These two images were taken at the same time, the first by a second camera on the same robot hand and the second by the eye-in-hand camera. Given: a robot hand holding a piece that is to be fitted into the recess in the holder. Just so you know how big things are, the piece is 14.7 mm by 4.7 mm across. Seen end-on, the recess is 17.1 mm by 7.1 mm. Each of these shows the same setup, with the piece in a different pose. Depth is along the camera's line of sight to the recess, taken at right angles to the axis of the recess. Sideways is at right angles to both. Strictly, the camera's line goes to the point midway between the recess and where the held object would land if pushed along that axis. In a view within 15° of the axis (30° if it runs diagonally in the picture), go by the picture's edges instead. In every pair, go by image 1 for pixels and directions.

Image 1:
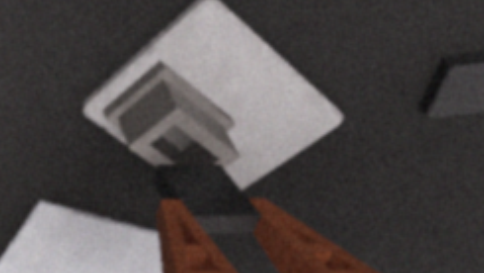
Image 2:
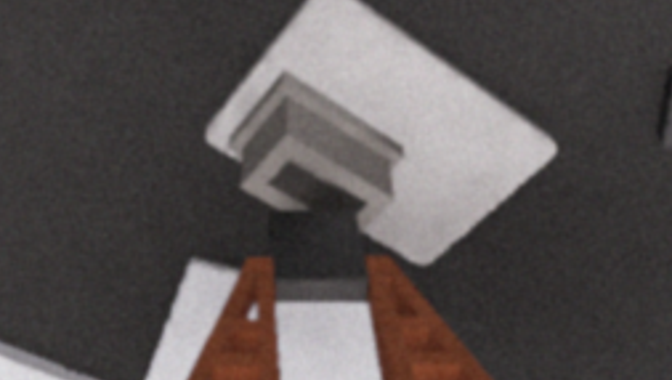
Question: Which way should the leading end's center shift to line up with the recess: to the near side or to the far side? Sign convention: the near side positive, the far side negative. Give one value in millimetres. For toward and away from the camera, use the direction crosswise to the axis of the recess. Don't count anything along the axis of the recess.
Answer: 0
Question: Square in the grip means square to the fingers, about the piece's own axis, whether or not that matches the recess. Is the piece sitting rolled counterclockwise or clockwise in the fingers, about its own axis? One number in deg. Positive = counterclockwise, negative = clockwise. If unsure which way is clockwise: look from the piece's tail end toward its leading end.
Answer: 0
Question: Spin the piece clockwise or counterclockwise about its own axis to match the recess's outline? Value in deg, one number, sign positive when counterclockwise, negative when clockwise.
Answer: -34
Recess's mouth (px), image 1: x=185, y=152
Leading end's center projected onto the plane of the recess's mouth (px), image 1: x=178, y=156
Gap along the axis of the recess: 6 mm

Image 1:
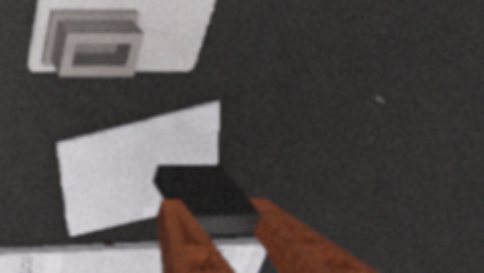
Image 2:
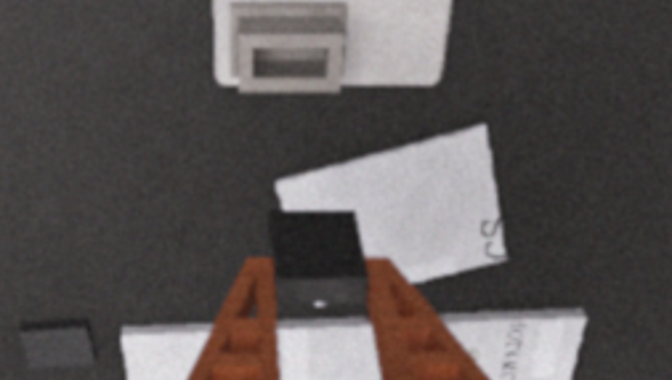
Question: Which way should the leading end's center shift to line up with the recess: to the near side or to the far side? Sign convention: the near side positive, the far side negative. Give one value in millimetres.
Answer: 0
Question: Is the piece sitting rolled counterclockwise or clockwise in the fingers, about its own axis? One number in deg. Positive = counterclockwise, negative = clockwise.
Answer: 0
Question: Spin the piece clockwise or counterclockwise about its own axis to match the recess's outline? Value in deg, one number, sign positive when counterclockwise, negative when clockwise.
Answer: 0
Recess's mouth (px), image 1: x=101, y=55
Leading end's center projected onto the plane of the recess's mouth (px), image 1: x=101, y=55
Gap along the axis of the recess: 66 mm

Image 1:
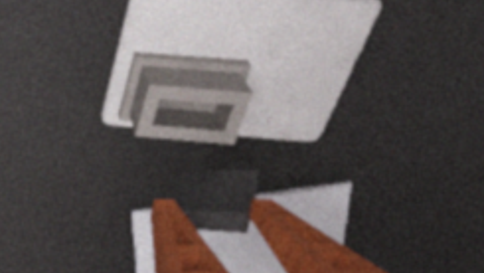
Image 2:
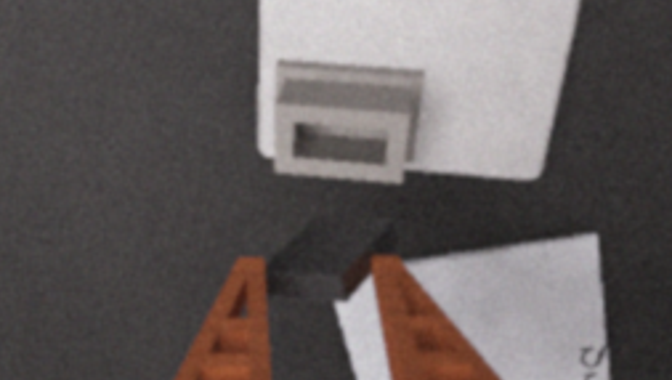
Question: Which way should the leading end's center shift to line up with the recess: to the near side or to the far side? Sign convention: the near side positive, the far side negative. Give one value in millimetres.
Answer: +9
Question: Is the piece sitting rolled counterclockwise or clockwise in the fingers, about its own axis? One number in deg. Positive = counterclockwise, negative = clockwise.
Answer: +15
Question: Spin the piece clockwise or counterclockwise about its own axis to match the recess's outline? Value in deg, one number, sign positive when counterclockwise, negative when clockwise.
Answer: -16
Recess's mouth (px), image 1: x=192, y=115
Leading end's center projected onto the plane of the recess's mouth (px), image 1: x=204, y=142
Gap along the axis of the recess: 17 mm

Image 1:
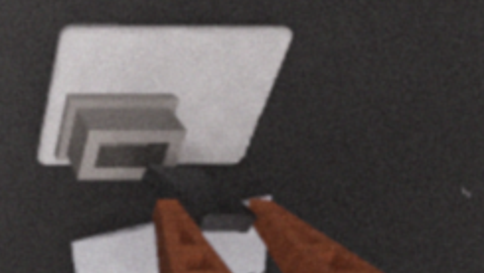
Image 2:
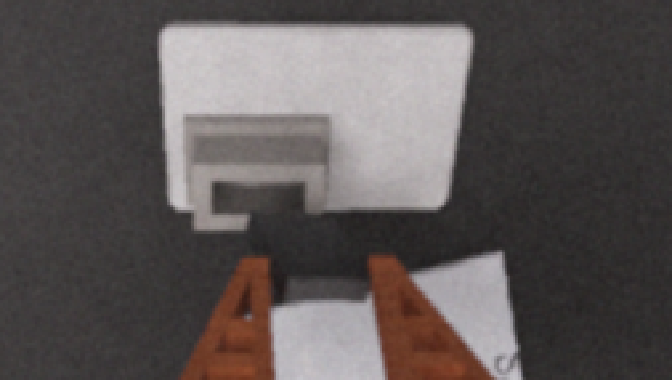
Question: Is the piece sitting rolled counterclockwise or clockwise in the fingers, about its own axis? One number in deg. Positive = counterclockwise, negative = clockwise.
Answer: -13
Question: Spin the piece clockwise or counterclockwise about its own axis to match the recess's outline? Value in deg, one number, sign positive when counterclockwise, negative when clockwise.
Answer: +13
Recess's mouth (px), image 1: x=131, y=155
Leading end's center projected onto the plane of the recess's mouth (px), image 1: x=151, y=150
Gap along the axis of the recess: 11 mm

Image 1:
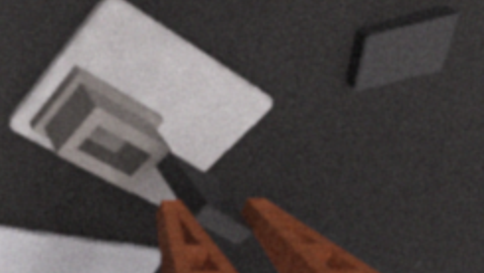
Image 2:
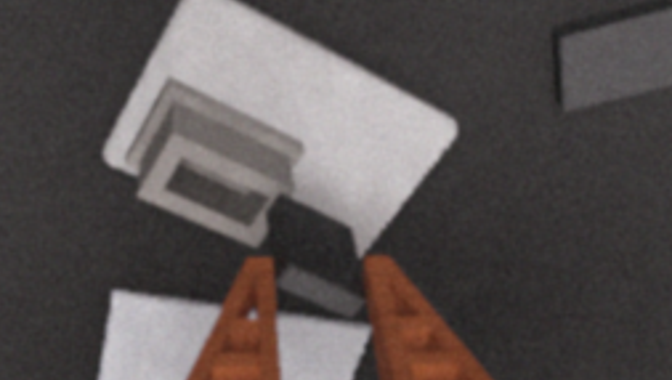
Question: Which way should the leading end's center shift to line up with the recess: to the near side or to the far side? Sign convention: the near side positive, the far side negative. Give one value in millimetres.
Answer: +12
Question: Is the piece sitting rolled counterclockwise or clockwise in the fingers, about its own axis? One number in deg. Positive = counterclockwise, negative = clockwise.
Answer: -30
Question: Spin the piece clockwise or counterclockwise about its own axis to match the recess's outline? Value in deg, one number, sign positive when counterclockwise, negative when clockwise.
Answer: +1
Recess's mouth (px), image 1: x=114, y=151
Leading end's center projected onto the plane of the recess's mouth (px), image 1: x=176, y=160
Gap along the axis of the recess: 4 mm
